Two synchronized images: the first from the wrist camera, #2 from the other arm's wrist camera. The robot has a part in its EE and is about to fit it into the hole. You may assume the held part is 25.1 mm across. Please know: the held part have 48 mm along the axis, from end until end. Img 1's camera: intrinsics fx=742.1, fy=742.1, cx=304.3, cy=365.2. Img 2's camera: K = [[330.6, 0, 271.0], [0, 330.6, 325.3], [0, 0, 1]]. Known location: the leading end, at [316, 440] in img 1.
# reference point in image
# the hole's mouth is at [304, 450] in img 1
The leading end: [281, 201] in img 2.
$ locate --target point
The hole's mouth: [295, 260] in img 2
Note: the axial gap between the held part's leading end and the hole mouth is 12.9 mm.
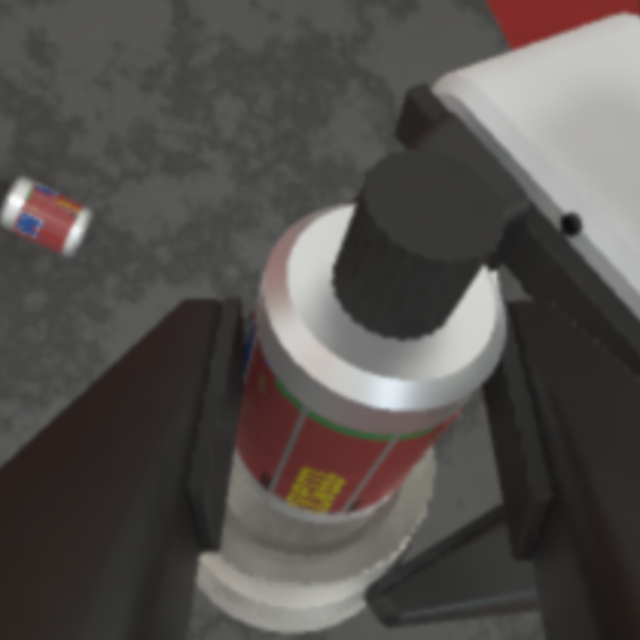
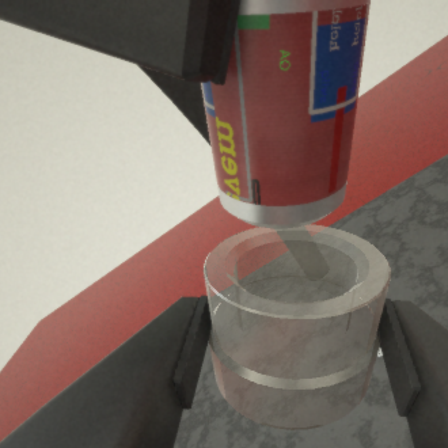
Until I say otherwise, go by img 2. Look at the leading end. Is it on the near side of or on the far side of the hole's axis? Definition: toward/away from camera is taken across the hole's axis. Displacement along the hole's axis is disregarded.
far side
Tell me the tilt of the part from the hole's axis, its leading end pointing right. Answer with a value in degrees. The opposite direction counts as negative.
1
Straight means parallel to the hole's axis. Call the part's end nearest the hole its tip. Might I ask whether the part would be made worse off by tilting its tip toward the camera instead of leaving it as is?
No
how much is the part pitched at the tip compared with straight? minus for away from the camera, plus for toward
-7°
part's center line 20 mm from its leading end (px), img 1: [352, 369]
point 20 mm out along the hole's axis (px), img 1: [315, 396]
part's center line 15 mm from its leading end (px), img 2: [280, 118]
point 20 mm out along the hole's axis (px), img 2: [299, 165]
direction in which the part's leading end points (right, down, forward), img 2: [0.04, 0.68, 0.73]
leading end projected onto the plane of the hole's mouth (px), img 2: [281, 257]
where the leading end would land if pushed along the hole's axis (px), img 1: [309, 471]
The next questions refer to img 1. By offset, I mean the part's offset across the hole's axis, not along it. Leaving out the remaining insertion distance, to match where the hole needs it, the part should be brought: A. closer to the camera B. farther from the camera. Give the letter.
B
